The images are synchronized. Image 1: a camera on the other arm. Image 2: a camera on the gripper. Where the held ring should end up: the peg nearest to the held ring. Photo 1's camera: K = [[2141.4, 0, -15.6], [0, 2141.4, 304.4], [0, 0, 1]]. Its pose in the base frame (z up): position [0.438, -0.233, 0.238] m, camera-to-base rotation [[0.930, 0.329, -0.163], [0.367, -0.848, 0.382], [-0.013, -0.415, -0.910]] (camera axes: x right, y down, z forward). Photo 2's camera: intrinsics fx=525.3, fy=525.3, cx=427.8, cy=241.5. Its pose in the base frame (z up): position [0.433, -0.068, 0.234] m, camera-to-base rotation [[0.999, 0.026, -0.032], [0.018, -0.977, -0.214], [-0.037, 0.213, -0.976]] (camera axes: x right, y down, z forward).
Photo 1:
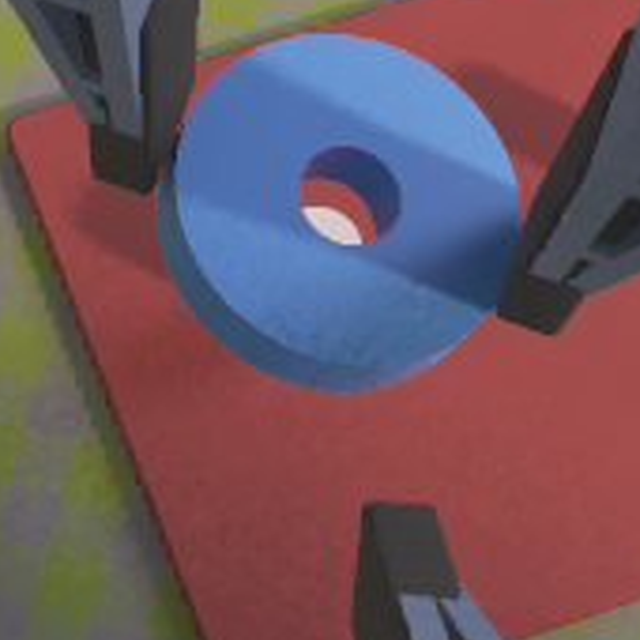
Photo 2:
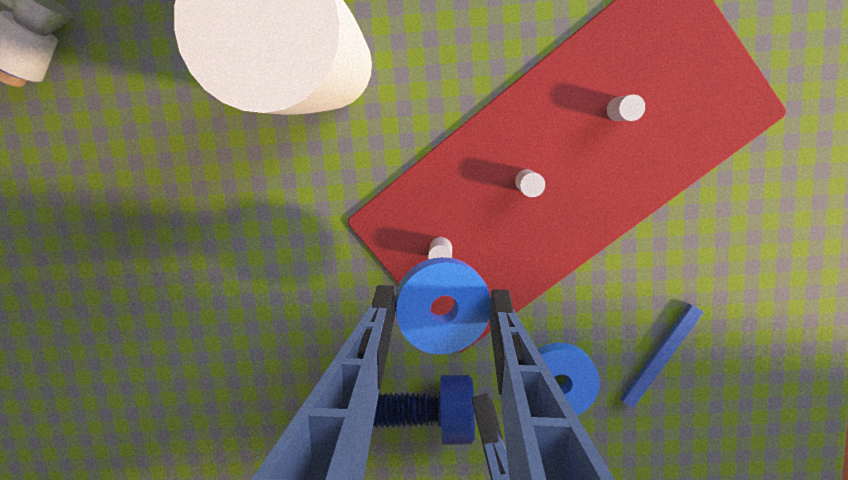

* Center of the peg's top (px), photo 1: x=318, y=245
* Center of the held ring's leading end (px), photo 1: x=324, y=226
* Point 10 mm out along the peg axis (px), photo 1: x=329, y=205
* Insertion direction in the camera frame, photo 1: [0.01, 0.41, 0.91]
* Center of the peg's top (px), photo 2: x=440, y=256
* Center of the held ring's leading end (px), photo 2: x=440, y=302
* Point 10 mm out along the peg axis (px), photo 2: x=439, y=262
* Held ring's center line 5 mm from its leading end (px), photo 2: x=443, y=306
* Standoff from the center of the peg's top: 26 mm
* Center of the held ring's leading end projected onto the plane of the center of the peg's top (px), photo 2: x=441, y=282
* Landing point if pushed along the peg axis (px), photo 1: x=293, y=330

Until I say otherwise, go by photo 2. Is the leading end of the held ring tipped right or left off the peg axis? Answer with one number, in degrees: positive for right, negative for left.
-11

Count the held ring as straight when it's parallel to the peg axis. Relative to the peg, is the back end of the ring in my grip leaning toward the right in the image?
Yes

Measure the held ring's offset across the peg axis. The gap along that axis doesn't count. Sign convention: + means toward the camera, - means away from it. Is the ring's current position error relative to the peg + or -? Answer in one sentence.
The error is -.

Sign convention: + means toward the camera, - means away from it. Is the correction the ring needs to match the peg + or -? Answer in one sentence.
The correction is +.

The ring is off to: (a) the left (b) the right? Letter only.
b
